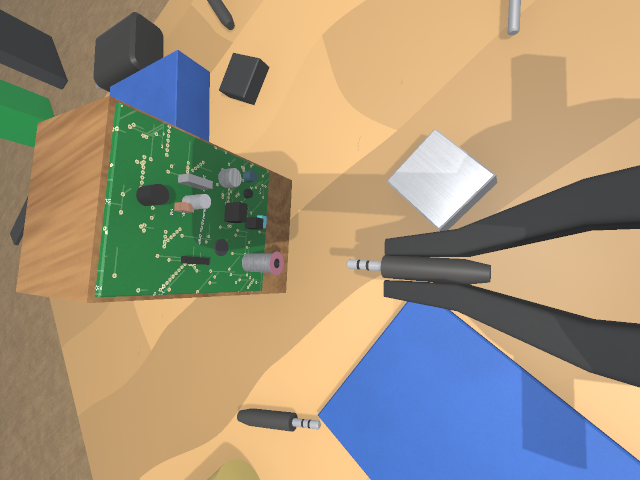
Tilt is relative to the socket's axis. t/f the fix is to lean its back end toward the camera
false

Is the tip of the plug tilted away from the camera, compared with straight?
Yes

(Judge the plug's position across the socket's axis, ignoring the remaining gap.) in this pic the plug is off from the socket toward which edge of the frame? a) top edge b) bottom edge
a

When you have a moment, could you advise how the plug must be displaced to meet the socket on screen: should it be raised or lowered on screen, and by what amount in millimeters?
Lowered, 0.7 mm

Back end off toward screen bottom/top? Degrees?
Toward screen bottom, 2.0°

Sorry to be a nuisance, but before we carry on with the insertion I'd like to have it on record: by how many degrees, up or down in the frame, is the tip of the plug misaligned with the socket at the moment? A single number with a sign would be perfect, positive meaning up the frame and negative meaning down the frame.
+2.0°

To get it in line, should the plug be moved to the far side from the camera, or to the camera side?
To the camera side, 2.5 mm.

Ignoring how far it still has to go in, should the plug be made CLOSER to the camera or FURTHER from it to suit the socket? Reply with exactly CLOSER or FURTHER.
CLOSER
